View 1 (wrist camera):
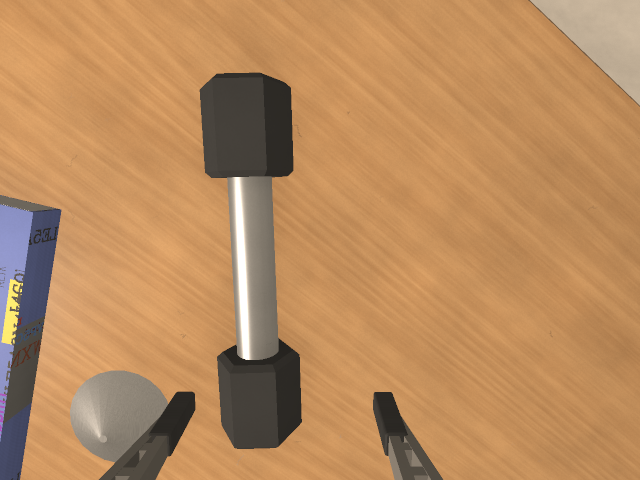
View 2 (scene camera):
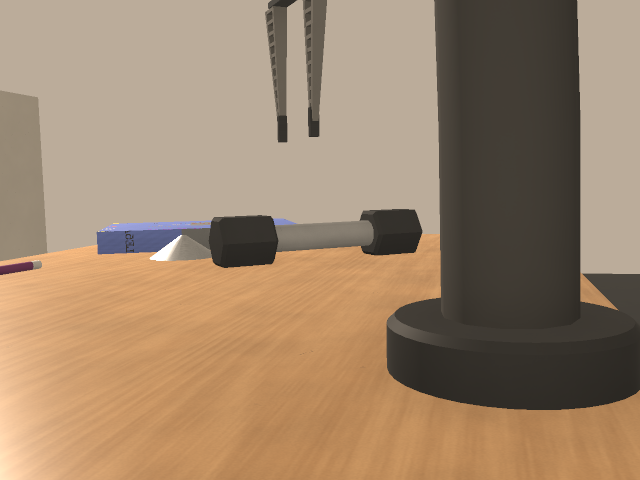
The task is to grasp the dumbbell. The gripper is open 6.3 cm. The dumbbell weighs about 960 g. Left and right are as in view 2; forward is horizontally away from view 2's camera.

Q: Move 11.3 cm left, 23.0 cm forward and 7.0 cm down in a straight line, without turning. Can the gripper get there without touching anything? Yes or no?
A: Yes
